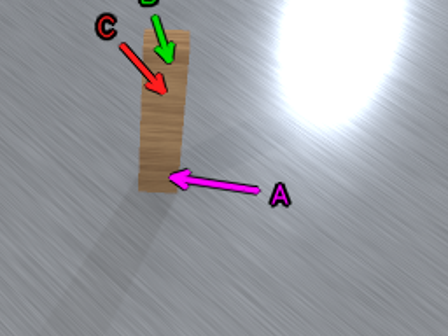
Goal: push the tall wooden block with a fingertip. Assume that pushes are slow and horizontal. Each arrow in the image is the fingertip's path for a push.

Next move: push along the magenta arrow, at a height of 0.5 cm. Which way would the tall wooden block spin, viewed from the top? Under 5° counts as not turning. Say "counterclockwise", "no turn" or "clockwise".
no turn
